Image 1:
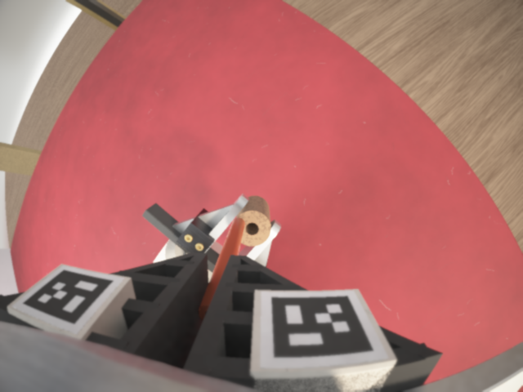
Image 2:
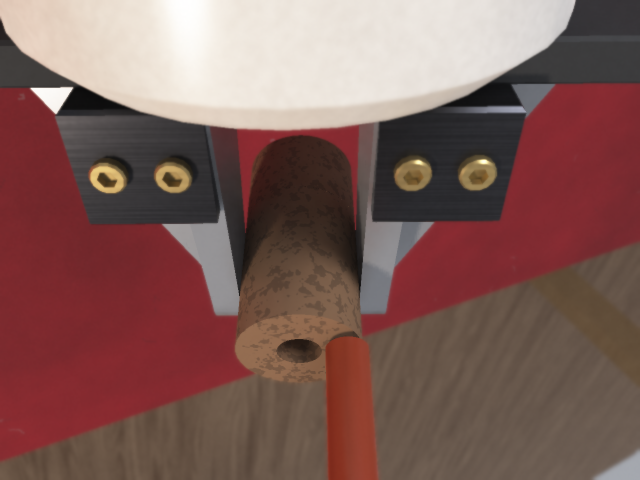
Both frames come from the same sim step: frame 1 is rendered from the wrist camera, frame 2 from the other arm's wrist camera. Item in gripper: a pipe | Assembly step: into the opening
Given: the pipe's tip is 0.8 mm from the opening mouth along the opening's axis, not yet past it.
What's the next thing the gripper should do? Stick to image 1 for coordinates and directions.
Shift the pipe 7.4 mm right and 1.6 mm farther from the camera. Then push it straight in.
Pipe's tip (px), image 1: (238,223)
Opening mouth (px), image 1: (252,228)
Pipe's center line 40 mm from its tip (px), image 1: (228,256)
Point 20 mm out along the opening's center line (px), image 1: (250,243)
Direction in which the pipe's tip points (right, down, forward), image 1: [0.01, -0.20, 0.98]
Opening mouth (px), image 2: (299,351)
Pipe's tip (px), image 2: (347,348)
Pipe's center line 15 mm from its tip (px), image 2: (351,444)
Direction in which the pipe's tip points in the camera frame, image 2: [-0.01, -0.75, 0.66]
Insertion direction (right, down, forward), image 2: [-0.01, -0.75, 0.66]
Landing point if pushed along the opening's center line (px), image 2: (347,343)
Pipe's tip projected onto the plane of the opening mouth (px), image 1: (238,223)
